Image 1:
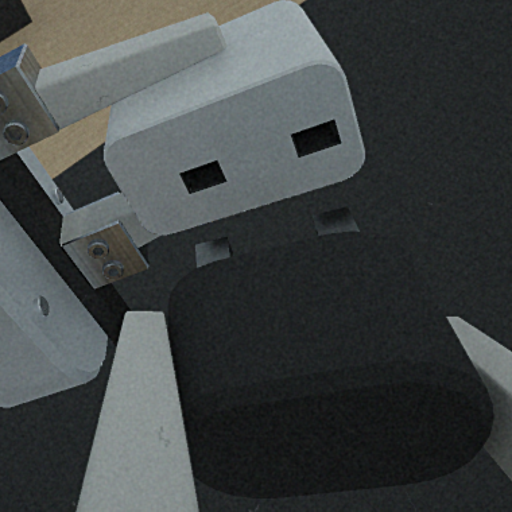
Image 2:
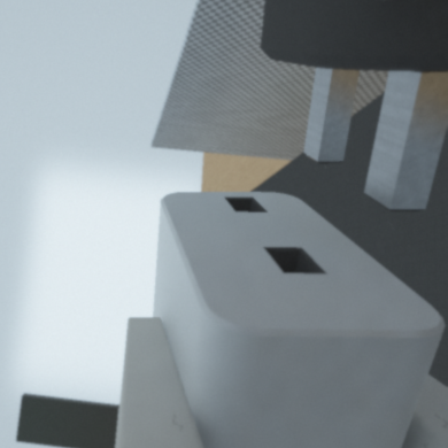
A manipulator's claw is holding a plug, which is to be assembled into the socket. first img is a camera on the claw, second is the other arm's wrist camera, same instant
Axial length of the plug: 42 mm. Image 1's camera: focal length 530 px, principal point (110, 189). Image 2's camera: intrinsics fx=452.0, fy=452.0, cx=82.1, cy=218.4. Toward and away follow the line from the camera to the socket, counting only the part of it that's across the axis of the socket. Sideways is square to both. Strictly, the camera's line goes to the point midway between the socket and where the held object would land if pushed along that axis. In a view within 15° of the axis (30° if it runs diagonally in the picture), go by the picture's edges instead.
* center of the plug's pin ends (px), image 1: (270, 232)
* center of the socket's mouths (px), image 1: (257, 158)
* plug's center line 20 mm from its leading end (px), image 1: (290, 312)
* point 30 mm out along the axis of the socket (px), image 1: (287, 271)
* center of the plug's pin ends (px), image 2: (352, 178)
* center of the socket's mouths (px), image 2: (265, 228)
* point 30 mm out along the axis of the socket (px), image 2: (298, 26)
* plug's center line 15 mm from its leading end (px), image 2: (372, 72)
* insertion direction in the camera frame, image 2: [0.00, 0.93, 0.38]
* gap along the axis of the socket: 9 mm
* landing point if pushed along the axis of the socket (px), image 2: (339, 234)
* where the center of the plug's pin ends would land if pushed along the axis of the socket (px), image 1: (263, 202)

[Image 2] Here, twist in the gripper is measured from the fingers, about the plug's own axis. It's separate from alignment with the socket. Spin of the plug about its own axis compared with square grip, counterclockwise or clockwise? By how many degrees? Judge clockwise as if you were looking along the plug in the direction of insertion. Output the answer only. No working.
23° counterclockwise

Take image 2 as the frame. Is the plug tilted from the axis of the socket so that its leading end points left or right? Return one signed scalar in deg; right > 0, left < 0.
2

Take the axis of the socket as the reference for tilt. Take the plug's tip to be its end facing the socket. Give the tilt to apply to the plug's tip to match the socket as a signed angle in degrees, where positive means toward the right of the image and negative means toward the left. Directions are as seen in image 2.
-2°

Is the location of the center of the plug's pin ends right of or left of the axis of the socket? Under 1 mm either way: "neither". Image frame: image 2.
right

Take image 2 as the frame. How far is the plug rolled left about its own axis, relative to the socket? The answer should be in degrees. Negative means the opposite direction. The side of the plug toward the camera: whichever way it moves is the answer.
3

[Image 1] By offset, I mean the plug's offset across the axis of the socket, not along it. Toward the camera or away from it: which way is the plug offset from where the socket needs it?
Away

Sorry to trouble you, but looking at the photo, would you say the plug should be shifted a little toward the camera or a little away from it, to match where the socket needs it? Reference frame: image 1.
toward

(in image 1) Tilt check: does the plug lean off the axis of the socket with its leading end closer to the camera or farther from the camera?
farther

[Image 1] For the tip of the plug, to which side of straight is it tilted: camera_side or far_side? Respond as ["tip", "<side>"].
["tip", "far_side"]
